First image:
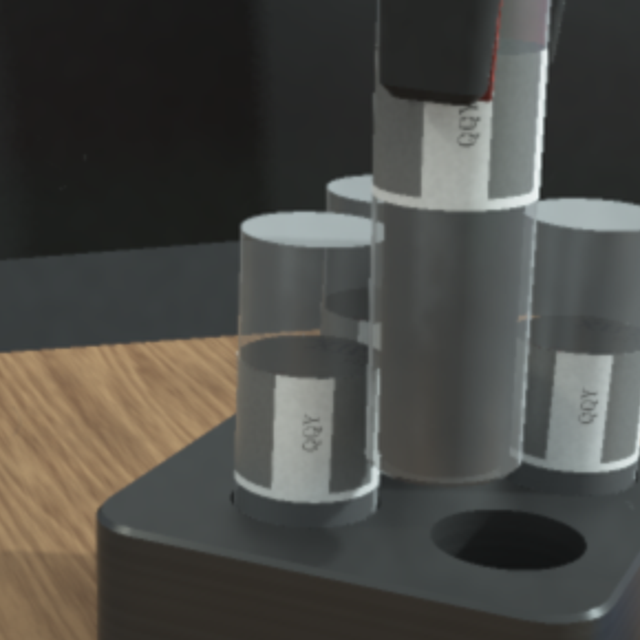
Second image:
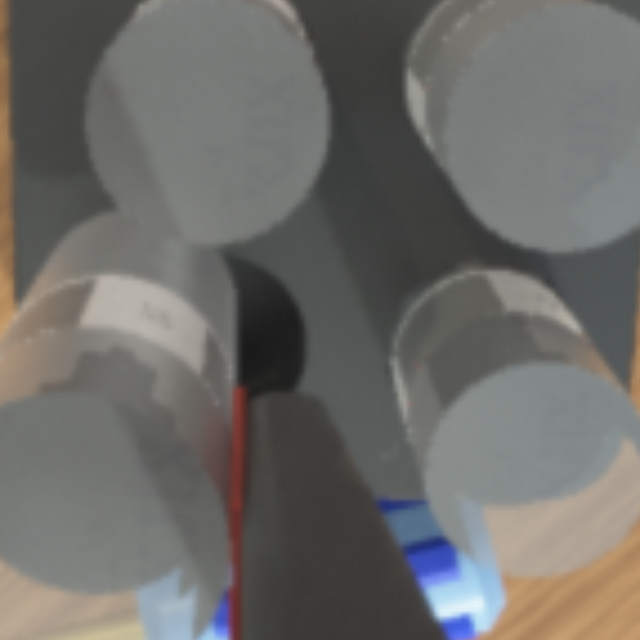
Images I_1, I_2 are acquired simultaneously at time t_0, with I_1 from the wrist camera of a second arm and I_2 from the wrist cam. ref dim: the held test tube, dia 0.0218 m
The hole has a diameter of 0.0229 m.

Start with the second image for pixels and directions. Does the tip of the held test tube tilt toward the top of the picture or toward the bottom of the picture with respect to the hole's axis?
Down

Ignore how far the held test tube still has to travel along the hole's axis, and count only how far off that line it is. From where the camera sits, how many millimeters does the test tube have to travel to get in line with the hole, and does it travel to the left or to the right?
8.0 mm, to the right

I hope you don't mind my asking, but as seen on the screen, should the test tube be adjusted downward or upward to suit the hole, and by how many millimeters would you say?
Downward, 8.4 mm
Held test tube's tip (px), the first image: (443, 462)
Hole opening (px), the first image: (508, 538)
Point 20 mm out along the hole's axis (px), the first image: (520, 408)
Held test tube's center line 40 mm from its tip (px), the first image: (455, 176)
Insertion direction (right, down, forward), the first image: [-0.04, 0.91, 0.41]
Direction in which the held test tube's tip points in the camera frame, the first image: [-0.01, 0.92, 0.40]
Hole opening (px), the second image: (212, 347)
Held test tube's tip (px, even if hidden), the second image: (137, 305)
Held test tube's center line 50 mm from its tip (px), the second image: (99, 438)
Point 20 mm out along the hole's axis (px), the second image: (208, 397)
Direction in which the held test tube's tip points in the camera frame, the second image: [0.01, -0.30, 0.95]
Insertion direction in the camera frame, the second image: [0.01, -0.33, 0.94]
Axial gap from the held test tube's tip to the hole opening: 13.0 mm
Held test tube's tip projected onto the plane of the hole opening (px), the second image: (144, 278)
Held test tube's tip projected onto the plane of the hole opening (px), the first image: (436, 547)

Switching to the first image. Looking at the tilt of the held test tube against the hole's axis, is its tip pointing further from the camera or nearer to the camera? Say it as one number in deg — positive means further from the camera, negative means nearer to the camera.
-0.6

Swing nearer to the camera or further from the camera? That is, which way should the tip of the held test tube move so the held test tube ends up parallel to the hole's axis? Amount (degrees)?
Further, 0.6°
